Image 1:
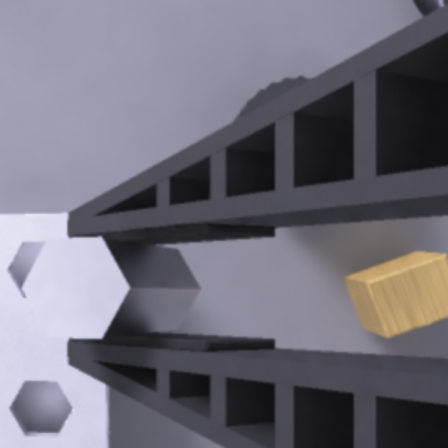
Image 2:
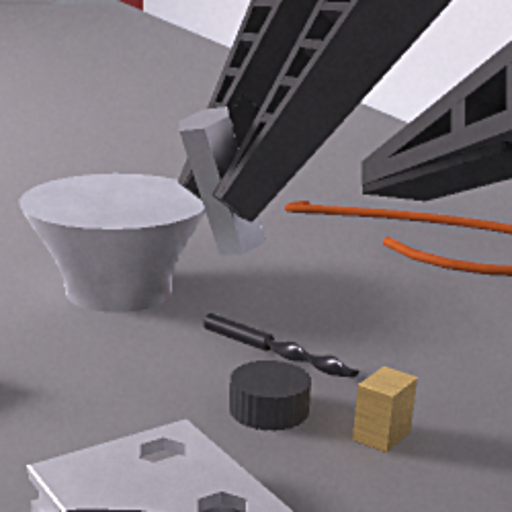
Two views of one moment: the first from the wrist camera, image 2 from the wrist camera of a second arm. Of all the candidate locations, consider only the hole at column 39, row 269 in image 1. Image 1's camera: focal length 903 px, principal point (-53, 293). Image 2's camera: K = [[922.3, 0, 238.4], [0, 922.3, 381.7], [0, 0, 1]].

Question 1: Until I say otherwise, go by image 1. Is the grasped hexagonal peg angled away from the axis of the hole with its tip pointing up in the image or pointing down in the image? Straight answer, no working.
down
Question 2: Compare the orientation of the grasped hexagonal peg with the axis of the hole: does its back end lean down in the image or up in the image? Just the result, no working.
up
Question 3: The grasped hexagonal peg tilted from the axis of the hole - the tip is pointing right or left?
right
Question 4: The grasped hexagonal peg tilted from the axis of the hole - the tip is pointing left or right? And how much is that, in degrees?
right, 18.2°
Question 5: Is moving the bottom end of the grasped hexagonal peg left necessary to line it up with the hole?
yes
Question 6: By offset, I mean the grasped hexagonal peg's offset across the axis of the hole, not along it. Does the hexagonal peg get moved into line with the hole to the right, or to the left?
left
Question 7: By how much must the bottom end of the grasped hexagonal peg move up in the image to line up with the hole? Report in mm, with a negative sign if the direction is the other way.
+0.7
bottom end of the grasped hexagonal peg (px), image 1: (155, 289)
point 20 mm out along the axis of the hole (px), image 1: (32, 272)
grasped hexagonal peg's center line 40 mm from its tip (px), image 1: (85, 288)
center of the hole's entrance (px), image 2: (162, 451)
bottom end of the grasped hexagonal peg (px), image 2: (241, 242)
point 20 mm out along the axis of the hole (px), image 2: (162, 403)
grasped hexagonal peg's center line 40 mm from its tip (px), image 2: (208, 134)
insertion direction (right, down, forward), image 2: [-0.03, 0.88, 0.47]
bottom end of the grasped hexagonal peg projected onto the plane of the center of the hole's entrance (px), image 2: (236, 430)
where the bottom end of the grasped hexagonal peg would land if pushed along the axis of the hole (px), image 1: (148, 273)
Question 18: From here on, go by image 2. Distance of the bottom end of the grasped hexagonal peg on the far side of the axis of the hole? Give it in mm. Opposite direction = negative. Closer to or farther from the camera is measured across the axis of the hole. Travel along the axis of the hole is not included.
+15.1
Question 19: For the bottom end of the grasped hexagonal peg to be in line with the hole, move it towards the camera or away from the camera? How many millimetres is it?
towards, 15.1 mm
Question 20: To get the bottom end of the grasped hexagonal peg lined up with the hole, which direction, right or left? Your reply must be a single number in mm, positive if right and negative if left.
-27.7
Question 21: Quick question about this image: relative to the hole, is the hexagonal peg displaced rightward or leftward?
It's displaced rightward.
